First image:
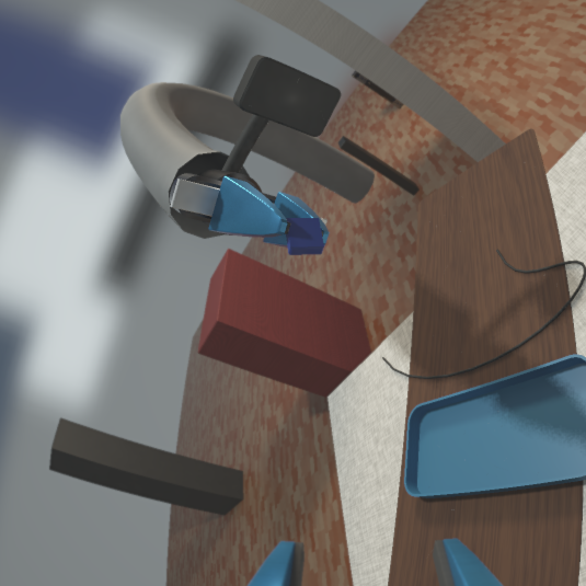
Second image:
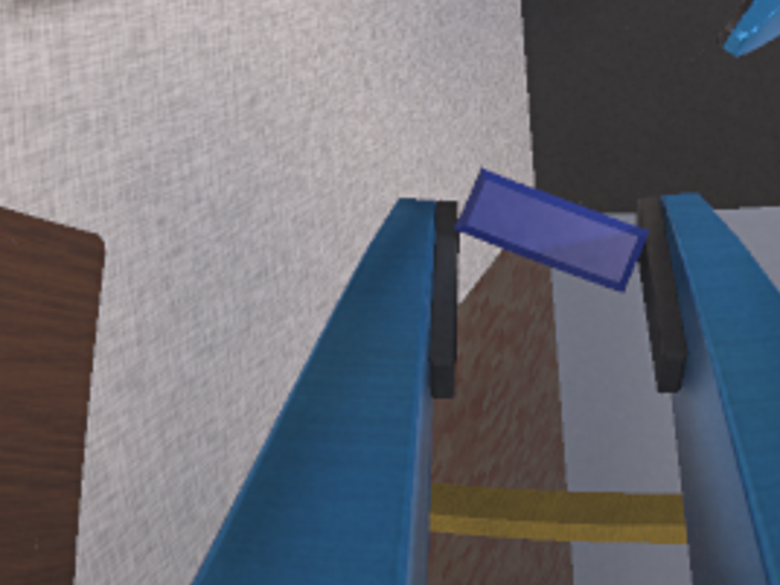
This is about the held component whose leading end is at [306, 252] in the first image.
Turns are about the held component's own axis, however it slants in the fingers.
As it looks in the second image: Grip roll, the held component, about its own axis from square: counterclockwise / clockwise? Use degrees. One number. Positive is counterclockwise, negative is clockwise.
-22
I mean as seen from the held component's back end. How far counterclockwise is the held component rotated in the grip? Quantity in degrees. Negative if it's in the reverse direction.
-22
